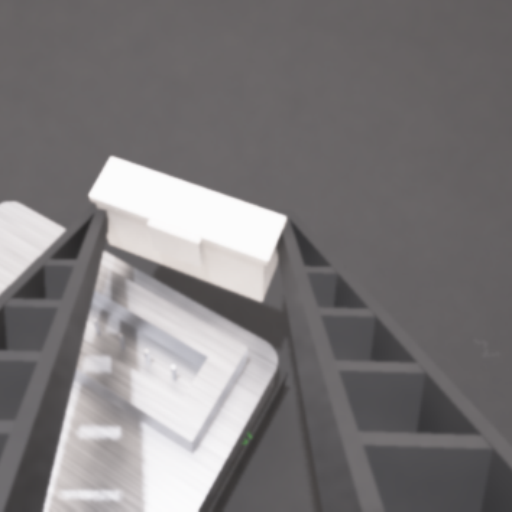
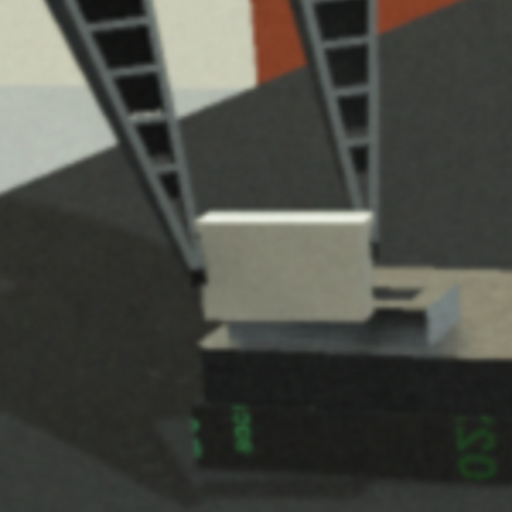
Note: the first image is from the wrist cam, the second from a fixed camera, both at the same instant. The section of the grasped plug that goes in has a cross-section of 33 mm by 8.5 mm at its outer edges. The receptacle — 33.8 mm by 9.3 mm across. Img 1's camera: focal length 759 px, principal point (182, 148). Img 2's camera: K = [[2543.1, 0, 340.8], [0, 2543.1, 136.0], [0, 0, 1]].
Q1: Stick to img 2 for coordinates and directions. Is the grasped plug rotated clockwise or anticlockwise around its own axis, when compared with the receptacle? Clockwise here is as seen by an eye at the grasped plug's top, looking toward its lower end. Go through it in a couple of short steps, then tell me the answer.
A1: Across its lower end, its midline runs from (210, 316) to (369, 317)
Matched to the receptacle, that would run from (214, 314) to (365, 320)
So it's rolled about 8° anticlockwise
=> Anticlockwise
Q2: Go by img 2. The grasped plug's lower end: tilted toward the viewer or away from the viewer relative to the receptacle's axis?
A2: Toward
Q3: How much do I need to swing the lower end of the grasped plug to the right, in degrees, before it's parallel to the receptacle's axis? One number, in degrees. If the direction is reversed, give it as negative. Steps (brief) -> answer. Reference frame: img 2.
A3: Lower end at (289, 317)
20 mm back along its center line: (284, 219)
If it were straight, that would be at (281, 220)
The difference has a component of 2.9 px to the right
At about 5.0 px/mm, that's 2.9 / 5.0 = 0.6 mm
Its top leans asin(0.6 / 20) = 2° that way, so its lower end points to the left
=> 2
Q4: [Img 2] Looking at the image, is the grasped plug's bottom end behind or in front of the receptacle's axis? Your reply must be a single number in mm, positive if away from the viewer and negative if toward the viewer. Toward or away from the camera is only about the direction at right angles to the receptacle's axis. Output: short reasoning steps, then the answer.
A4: Img 2: lower end at (289, 317), receptacle at (341, 292)
Img 1: lower end at (192, 254), receptacle at (119, 332)
Let g be the gap along the axis, d the offset away from img 2's camera, and s the offset to the right in img 2
s ≈ -11.2 mm
In img 2 it looks -4.2 mm out along the axis: 0.97 g + 0.26 d = -4.2
In img 1 it looks 11.0 mm out along the axis: 0.4 g - 0.83 d + 0.39 s = 11.0
Solving: g = 0.6 mm, d = -18.2 mm
=> -18.2
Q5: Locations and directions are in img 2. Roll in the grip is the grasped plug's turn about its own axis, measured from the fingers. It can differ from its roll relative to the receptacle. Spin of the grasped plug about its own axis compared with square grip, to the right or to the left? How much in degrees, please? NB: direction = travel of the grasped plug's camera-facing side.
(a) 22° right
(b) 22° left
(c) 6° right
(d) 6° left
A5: b
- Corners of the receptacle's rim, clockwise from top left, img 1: (63, 272), (208, 356), (182, 399), (34, 308)
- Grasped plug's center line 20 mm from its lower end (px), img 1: (185, 207)
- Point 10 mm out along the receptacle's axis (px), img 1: (114, 310)
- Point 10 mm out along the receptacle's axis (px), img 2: (338, 245)
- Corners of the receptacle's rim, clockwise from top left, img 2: (259, 296), (275, 284), (425, 288), (410, 300)
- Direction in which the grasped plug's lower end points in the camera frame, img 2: [0.05, 0.99, 0.14]
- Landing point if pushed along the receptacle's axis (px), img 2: (289, 320)
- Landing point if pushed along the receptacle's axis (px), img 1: (192, 256)
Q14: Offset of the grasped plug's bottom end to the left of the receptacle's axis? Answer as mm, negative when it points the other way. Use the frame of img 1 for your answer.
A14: -16.0
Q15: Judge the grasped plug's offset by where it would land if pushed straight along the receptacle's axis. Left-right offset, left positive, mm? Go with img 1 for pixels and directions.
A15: -16.0 mm
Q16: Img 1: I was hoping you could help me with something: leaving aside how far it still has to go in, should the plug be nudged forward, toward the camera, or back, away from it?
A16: forward
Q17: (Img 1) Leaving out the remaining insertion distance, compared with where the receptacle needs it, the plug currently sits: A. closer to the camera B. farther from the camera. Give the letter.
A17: B
